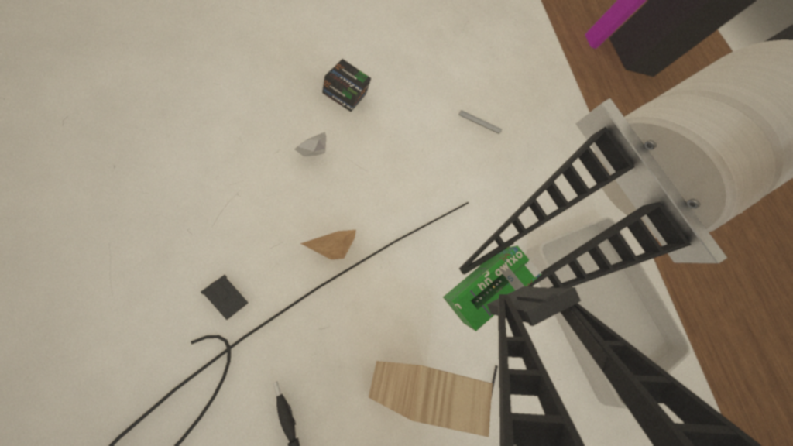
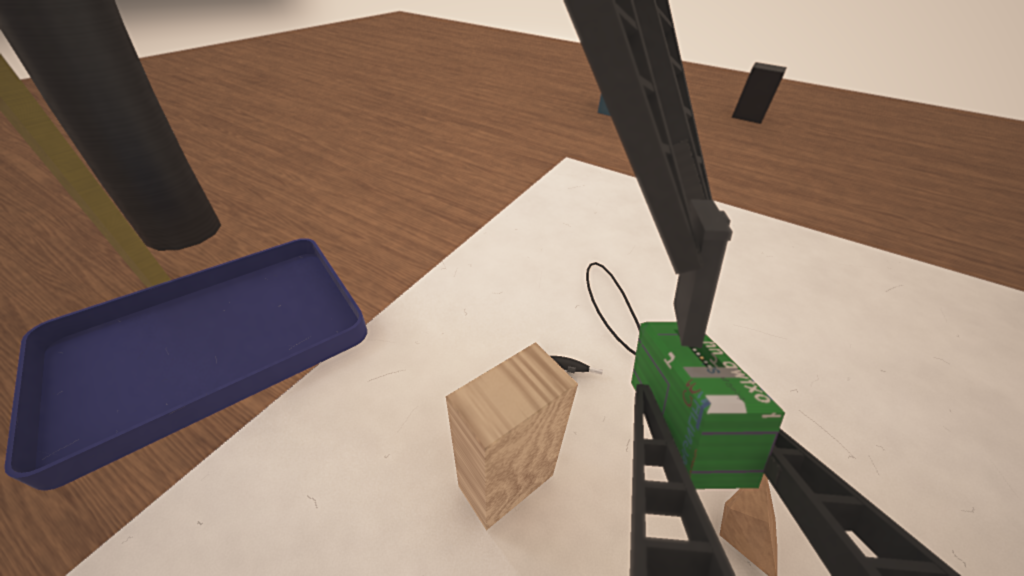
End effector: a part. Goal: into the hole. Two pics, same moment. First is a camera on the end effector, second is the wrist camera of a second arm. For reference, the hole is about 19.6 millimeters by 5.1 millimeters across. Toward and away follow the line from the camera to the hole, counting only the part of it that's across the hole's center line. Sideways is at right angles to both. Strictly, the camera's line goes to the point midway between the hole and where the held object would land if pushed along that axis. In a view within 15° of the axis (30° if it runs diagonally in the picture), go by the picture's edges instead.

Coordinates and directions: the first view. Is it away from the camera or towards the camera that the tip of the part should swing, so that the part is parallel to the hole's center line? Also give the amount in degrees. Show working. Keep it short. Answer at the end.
Tip at (507, 300)
20 mm back along its center line: (536, 303)
If it were straight, that would be at (529, 305)
The difference has a component of 7.3 px away from the camera
At about 2.74 px/mm, that's 7.3 / 2.74 = 2.7 mm
Its rear end leans asin(2.7 / 20) = 8° that way, so its tip points towards the camera
So: Away, 8°

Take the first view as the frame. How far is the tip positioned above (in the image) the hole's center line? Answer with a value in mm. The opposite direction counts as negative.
-2.1

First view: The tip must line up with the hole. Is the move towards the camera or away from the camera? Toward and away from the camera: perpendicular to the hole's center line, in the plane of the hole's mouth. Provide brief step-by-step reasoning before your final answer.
The first view: tip at (507, 300), hole at (490, 291)
The second view: tip at (686, 324), hole at (697, 346)
Let g be the gap along the axis, d the offset away from the first view's camera, and s the offset downward in the first view
s ≈ 2.1 mm
In the first view it looks 7.3 mm out along the axis: 0.34 g + 0.94 d - 0.02 s = 7.3
In the second view it looks 4.7 mm out along the axis: 0.89 g - 0.43 d + 0.15 s = 4.7
Solving: g = 7.4 mm, d = 5.1 mm
So: Towards

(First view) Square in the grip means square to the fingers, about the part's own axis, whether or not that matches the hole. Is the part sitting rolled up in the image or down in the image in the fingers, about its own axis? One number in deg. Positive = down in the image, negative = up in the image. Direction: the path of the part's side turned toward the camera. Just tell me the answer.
24

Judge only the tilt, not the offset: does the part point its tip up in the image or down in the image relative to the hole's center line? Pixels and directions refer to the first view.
Down

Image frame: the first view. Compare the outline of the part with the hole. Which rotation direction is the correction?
Counterclockwise

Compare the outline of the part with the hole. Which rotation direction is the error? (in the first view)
Clockwise
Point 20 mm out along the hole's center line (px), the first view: (508, 294)
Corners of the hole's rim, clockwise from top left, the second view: (673, 329), (690, 329), (726, 367), (706, 367)
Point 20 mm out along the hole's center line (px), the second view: (713, 276)
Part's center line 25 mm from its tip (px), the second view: (705, 232)
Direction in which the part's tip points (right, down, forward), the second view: [0.04, 0.87, 0.49]
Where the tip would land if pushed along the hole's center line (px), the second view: (680, 350)
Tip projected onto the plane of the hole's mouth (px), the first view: (500, 298)

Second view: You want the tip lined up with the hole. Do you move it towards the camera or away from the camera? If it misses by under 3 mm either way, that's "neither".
Away

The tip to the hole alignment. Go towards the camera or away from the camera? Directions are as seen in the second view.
Away
